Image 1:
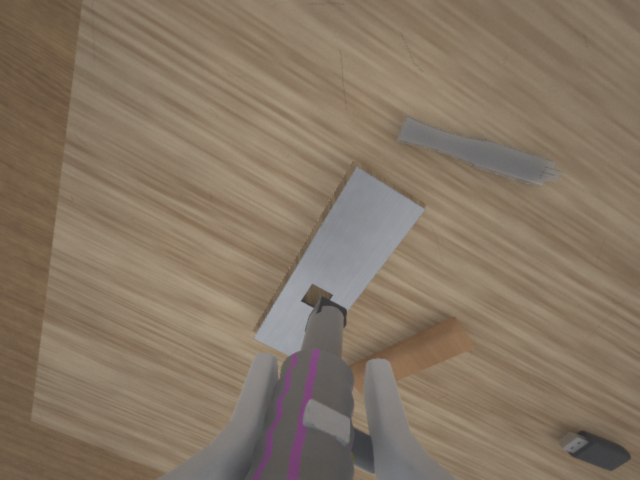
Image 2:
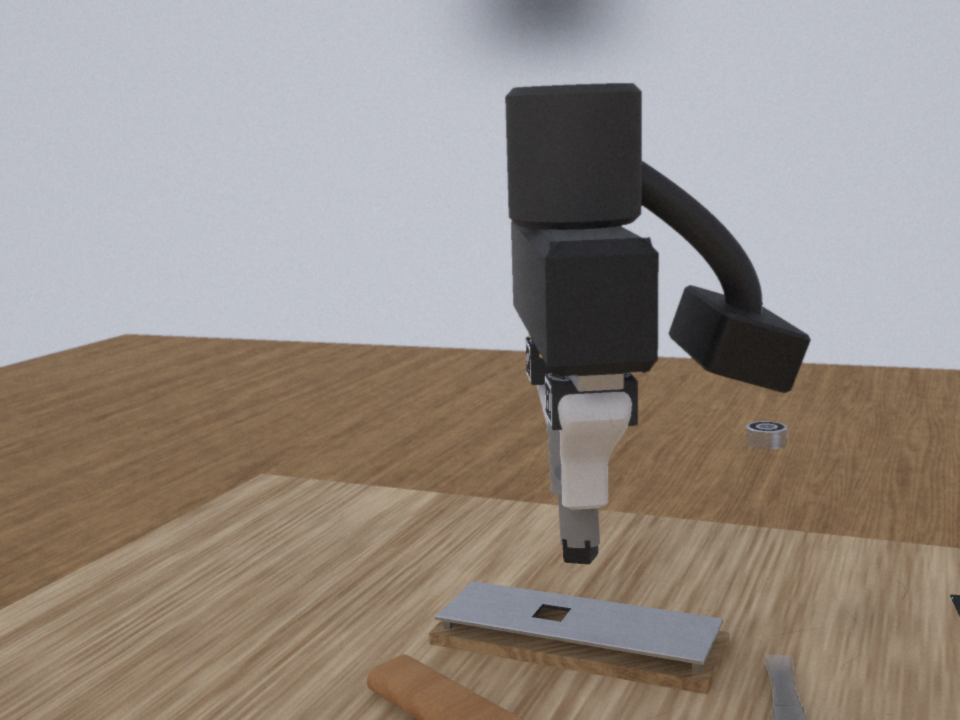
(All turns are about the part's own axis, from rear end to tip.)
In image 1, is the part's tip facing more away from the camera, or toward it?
away
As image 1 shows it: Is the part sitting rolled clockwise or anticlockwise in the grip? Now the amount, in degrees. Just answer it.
clockwise, 26.2°
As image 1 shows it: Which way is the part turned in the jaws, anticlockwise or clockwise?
clockwise
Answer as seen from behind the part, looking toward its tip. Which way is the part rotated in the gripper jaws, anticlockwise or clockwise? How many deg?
clockwise, 26.2°
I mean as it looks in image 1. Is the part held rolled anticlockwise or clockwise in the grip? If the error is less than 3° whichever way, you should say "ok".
clockwise
